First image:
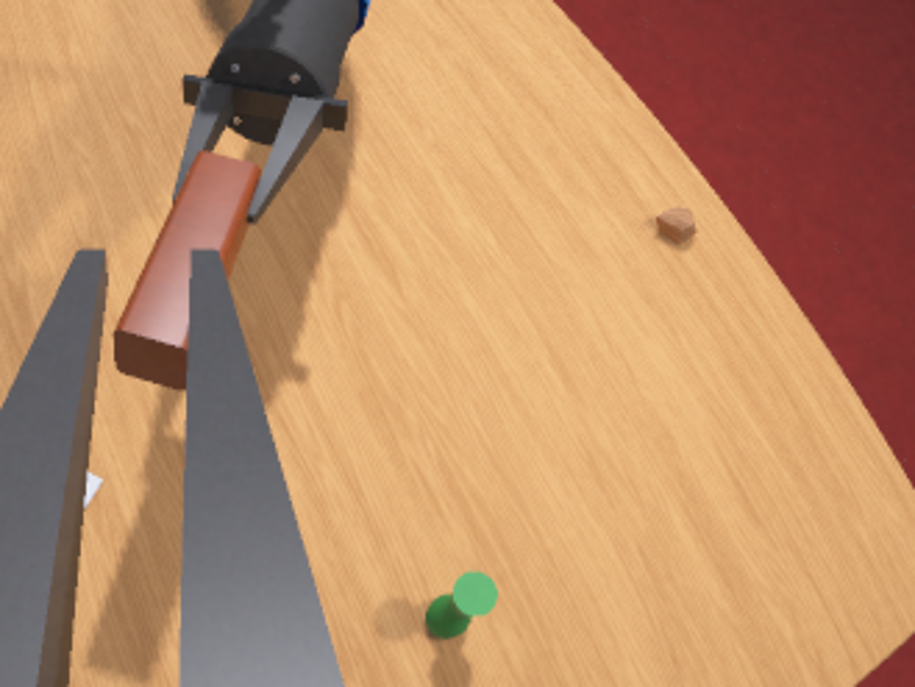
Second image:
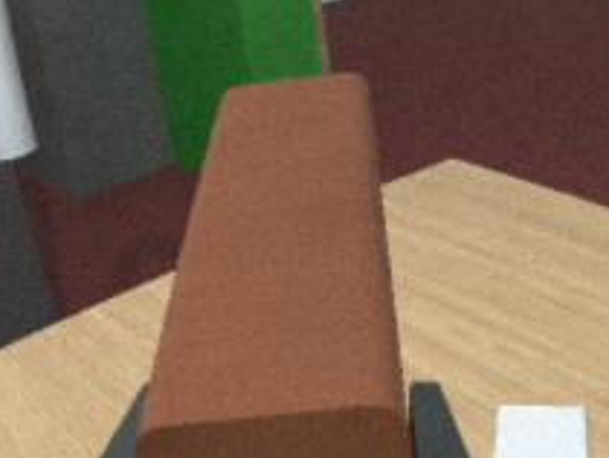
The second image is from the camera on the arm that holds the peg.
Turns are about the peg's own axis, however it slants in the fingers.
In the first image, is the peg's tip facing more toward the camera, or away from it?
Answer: Toward
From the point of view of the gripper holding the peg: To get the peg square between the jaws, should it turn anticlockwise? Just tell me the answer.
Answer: No
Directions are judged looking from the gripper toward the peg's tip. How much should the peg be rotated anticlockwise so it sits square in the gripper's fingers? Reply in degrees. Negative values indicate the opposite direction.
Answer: -6
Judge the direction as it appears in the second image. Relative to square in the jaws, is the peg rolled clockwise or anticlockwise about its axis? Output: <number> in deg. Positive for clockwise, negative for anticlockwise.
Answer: -6
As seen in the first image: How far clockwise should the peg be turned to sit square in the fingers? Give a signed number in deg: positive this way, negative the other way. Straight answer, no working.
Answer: -6
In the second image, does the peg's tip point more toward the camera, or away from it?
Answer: Away
